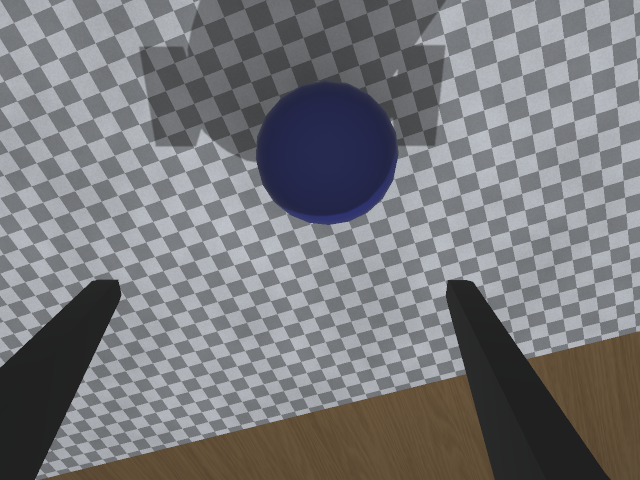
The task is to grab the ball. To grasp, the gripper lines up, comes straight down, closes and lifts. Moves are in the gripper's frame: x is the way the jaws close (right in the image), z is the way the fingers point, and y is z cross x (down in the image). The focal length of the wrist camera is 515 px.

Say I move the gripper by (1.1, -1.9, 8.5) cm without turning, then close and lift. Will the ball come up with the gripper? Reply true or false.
false

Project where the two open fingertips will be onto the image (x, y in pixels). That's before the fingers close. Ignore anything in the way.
(226, 101) and (434, 100)

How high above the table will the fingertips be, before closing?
3.7 cm

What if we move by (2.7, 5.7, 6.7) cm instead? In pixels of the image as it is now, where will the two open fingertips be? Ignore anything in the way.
(279, 309) and (465, 310)

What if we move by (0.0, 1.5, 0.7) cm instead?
(142, 319) and (433, 319)
